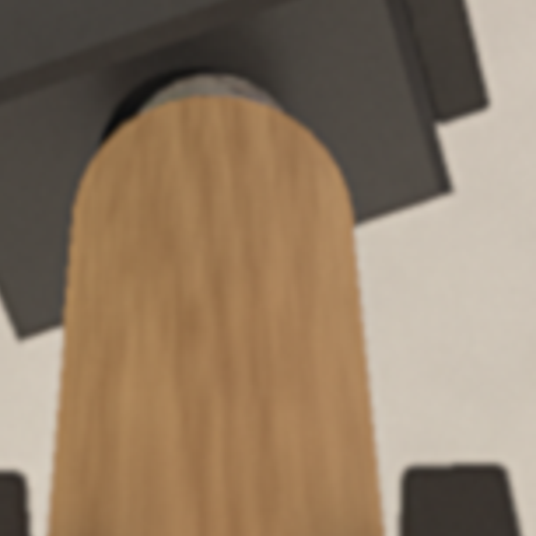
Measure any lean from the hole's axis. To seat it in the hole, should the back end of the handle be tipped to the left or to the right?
right
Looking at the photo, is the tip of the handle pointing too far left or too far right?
It's pointing too far right.
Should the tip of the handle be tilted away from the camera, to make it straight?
No
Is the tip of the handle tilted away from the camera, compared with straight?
Yes
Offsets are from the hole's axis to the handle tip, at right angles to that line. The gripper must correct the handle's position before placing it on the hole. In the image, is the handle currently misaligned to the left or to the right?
To the right
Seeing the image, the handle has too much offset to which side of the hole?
The right
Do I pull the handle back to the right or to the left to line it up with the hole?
left
